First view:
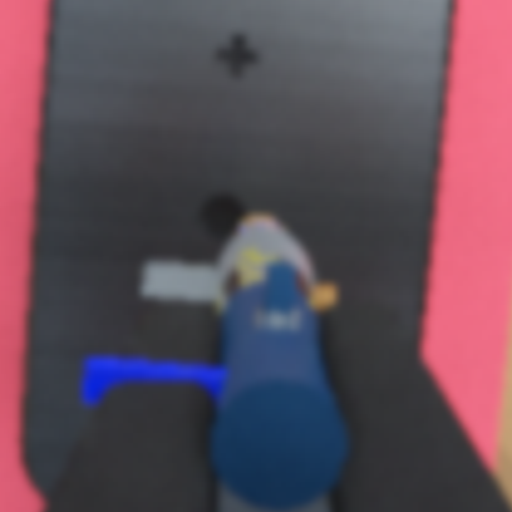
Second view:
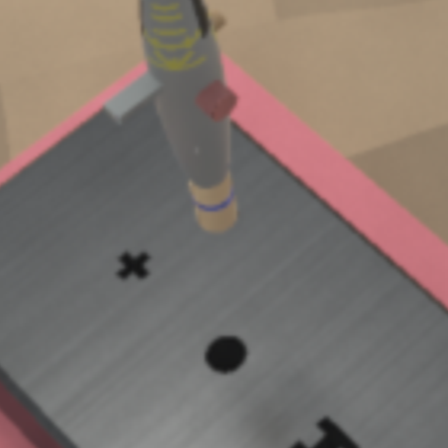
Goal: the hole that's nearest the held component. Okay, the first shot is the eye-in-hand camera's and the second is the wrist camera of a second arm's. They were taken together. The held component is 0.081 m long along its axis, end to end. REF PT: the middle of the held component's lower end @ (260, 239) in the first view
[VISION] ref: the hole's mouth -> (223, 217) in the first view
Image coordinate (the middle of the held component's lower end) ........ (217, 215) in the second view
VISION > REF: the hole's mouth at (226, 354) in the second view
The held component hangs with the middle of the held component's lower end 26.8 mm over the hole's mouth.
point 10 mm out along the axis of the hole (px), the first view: (221, 227)
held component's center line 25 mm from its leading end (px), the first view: (263, 278)
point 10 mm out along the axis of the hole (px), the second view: (215, 315)
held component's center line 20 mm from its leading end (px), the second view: (196, 117)
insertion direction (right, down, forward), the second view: [0.02, 0.63, 0.78]
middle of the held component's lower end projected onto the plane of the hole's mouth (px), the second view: (244, 328)
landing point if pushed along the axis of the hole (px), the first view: (259, 210)

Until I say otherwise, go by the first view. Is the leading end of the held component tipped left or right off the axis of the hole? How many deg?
0.4° left

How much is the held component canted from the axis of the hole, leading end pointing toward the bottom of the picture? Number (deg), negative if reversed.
-0.4

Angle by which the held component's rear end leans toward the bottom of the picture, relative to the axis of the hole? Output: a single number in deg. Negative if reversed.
0.4

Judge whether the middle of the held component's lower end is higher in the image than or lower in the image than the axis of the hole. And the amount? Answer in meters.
0.0007 m higher

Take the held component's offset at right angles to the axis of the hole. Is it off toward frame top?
Yes
